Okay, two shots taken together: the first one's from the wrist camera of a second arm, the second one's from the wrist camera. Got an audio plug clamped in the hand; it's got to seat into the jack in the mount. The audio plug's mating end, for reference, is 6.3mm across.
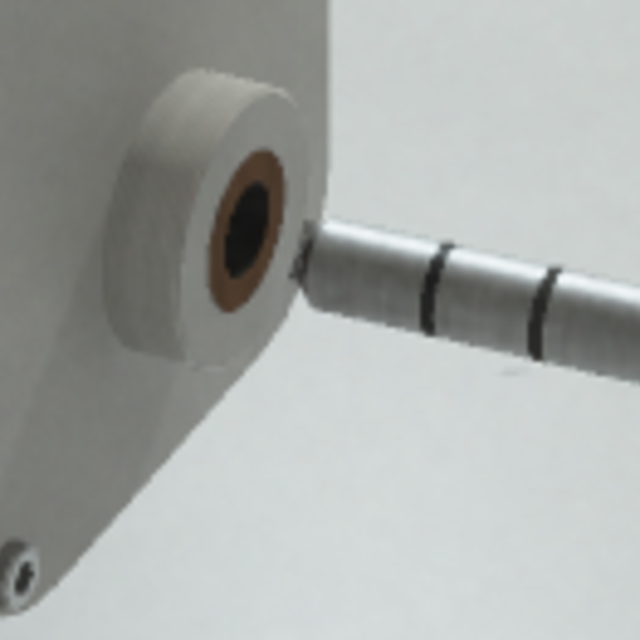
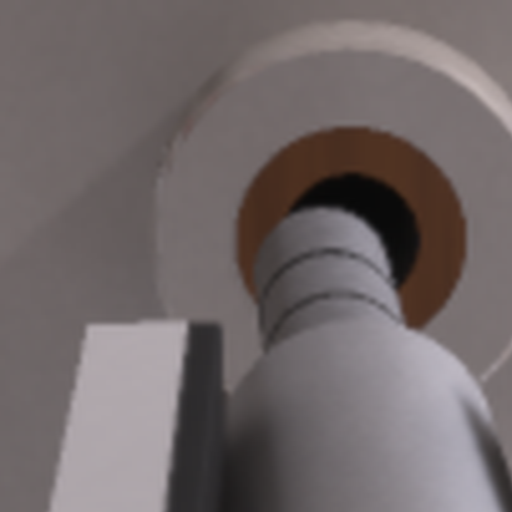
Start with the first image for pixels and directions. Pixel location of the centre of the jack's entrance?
[246, 230]
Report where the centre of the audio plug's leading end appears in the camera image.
[311, 260]
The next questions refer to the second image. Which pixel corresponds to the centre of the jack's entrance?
[350, 240]
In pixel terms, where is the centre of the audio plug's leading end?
[320, 269]
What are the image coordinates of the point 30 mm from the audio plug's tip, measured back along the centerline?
[356, 455]
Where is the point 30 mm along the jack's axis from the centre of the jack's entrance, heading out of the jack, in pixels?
[350, 414]
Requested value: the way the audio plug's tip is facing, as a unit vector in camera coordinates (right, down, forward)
[-0.07, -0.29, 0.95]
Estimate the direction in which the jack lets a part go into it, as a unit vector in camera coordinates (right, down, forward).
[-0.01, -0.29, 0.96]
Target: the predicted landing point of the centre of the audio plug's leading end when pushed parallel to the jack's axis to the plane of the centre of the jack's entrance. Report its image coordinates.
[321, 241]
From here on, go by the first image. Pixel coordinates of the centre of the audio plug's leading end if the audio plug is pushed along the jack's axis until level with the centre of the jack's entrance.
[236, 240]
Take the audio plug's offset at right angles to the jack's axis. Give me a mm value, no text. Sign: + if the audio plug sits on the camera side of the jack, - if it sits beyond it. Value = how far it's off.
1.2
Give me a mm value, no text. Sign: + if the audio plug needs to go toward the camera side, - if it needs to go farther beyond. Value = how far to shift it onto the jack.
-1.2
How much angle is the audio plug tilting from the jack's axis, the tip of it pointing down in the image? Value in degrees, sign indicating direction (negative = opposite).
+1.9
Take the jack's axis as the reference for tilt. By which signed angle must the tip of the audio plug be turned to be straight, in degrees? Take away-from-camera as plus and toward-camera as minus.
+2.6°
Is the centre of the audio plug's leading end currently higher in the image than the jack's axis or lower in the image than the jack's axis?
Lower
